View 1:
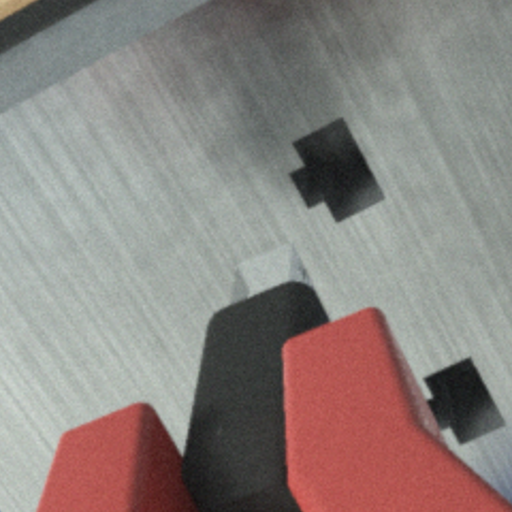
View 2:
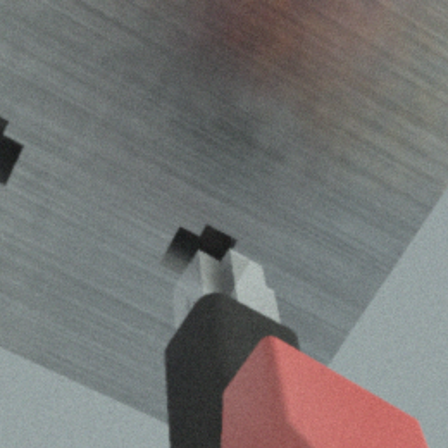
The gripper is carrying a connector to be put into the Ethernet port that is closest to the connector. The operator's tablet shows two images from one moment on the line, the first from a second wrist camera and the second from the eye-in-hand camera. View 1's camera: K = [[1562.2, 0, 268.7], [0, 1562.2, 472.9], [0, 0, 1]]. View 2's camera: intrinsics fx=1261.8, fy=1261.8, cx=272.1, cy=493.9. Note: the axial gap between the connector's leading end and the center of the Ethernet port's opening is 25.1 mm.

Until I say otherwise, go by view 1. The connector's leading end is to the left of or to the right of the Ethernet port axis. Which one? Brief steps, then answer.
Leading end at (286, 297), Ethernet port at (339, 171)
Gap along the axis ≈ 25.1 mm
Pushed straight in, it lands at (284, 206)
Its miss has a component of 56.7 px left
Scale that way ≈ 8.17 px/mm
Offset = 56.7 / 8.17 = 6.9 mm
So: Left

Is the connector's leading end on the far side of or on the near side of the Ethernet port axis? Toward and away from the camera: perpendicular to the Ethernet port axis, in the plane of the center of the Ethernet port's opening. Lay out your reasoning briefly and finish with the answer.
View 1: leading end at (286, 297), Ethernet port at (339, 171)
View 2: leading end at (223, 289), Ethernet port at (204, 262)
Let g be the gap along the axis, d the offset away from view 1's camera, and s the offset to the right in view 1
s ≈ -6.9 mm
In view 1 it looks 12.9 mm out along the axis: 0.38 g + 0.93 d + 0.04 s = 12.9
In view 2 it looks 3.3 mm out along the axis: 0.41 g - 0.7 d + 0.59 s = 3.3
Solving: g = 24.8 mm, d = 4.0 mm
So: Far side

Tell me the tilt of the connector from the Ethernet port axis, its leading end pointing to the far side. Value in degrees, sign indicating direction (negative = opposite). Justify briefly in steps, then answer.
If it were straight, the connector would be seen about 26° from end-on
It's seen about 22° from end-on
Its rear end leans 26 - 22 = 4° to the near side, so its leading end points to the far side
So: +4

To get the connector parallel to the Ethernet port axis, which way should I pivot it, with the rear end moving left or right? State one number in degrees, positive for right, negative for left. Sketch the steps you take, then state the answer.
Leading end at (286, 297)
30 mm back along its center line: (277, 419)
If it were straight, that would be at (289, 441)
The difference has a component of 10.5 px left
At about 10.72 px/mm, that's 10.5 / 10.72 = 1.0 mm
Its rear end leans asin(1.0 / 30) = 2° that way, so its leading end points right
So: +2
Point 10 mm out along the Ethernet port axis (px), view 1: (342, 203)
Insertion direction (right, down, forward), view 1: [0.00, -0.54, 0.84]
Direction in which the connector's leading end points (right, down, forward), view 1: [0.04, -0.48, 0.88]
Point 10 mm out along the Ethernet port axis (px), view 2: (203, 291)
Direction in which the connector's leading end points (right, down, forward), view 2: [-0.10, -0.60, 0.79]
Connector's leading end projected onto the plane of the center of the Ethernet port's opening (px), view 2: (224, 216)
